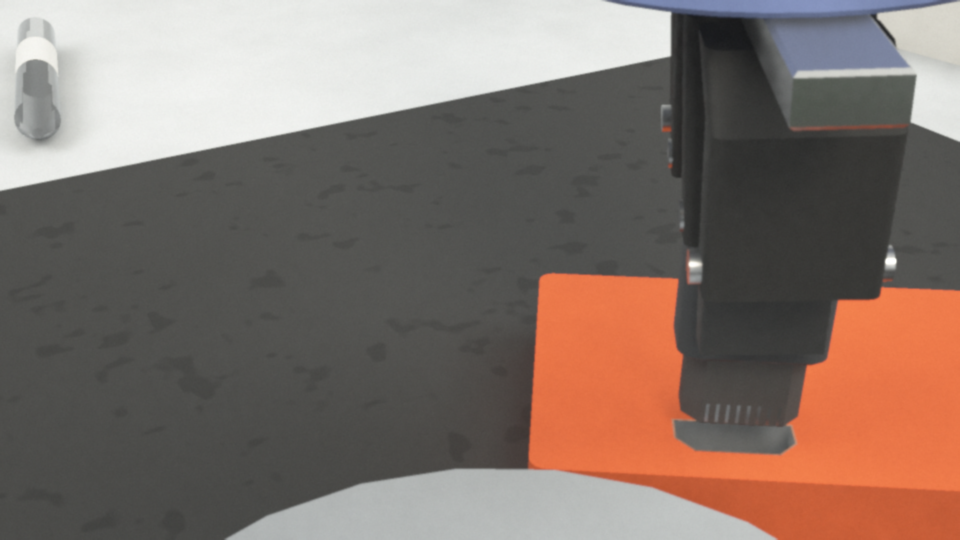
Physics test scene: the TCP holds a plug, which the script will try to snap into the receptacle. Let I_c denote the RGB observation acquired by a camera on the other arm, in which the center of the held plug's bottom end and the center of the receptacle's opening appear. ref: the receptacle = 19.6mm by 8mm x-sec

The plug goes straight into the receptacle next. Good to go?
Yes. It's lined up and straight, so push it straight in.
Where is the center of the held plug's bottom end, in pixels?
[738, 412]
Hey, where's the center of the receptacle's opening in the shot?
[734, 437]
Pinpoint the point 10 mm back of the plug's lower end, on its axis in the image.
[745, 361]
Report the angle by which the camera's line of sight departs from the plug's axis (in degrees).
55 degrees
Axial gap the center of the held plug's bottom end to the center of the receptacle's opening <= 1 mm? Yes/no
no
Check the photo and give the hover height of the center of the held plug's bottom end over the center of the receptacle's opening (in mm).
5.2 mm
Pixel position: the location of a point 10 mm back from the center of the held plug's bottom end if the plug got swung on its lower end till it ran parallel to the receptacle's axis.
[745, 361]
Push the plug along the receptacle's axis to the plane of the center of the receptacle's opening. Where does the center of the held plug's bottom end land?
[734, 437]
